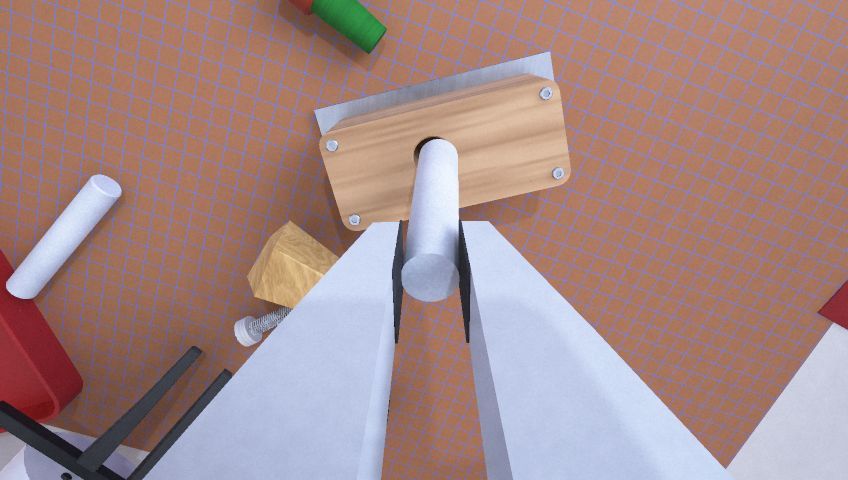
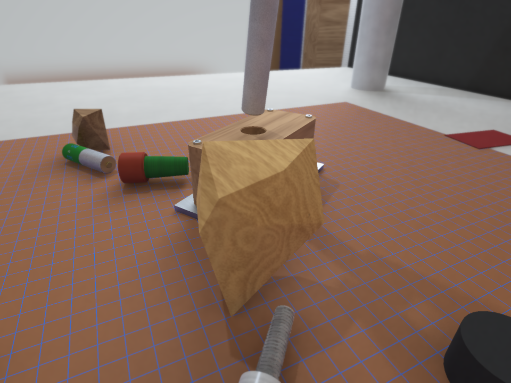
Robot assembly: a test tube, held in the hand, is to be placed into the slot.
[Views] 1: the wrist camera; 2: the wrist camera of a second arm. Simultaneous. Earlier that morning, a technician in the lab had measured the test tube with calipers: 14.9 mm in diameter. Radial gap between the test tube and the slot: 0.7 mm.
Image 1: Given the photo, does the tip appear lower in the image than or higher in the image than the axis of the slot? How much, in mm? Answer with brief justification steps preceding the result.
Tip at (438, 156), slot at (433, 157)
Gap along the axis ≈ 11.6 mm
Pushed straight in, it lands at (438, 150)
Its miss has a component of 6.4 px up in the image
Scale that way ≈ 2.43 px/mm
Offset = 6.4 / 2.43 = 2.6 mm
So: 2.6 mm higher

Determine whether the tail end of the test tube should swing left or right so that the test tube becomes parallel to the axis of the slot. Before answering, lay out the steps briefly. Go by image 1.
Tip at (438, 156)
50 mm back along its center line: (434, 218)
If it were straight, that would be at (441, 191)
The difference has a component of 7.5 px left
At about 3.34 px/mm, that's 7.5 / 3.34 = 2.2 mm
Its tail end leans asin(2.2 / 50) = 3° that way, so its tip points right
So: right

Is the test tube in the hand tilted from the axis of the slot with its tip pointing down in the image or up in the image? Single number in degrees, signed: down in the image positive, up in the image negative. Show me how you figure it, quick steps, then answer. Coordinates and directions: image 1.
Tip at (438, 156)
50 mm back along its center line: (434, 218)
If it were straight, that would be at (441, 191)
The difference has a component of 28.4 px down in the image
At about 3.2 px/mm, that's 28.4 / 3.2 = 8.9 mm
Its tail end leans asin(8.9 / 50) = 10° that way, so its tip points up in the image
So: -10
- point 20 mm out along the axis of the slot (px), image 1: (433, 168)
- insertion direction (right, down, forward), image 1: [0.01, -0.36, 0.93]
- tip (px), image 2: (252, 111)
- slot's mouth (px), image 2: (253, 130)
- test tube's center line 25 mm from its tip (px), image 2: (257, 71)
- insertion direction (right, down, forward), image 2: [-0.01, 0.87, 0.49]
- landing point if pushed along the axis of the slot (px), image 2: (252, 128)

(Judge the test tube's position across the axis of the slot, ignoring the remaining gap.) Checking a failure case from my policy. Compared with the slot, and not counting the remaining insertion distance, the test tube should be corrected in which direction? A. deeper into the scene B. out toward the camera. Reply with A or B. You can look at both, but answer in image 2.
B

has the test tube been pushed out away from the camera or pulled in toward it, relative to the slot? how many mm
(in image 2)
pushed out away from the camera, 3.2 mm
